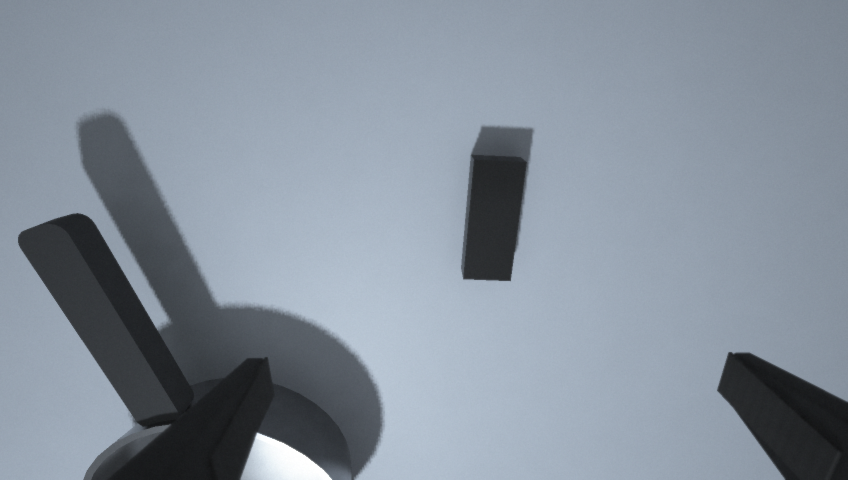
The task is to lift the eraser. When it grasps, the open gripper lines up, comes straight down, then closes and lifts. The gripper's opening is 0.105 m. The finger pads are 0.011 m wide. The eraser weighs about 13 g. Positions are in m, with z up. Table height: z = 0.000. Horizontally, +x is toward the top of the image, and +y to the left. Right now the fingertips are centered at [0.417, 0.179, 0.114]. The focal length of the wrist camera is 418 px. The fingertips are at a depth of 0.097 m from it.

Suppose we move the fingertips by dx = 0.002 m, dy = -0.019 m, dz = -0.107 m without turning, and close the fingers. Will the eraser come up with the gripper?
Yes

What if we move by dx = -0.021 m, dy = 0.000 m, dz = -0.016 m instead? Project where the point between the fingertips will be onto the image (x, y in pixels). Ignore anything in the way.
[482, 396]

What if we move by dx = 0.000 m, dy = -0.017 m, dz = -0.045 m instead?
[524, 284]

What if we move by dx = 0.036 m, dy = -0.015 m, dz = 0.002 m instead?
[587, 230]

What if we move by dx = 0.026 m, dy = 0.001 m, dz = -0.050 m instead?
[473, 205]

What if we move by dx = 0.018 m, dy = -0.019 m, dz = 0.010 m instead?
[609, 331]

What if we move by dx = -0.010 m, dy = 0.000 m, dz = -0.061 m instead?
[468, 288]

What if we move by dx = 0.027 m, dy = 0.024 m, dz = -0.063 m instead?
[402, 191]

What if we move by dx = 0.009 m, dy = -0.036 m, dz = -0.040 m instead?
[592, 265]
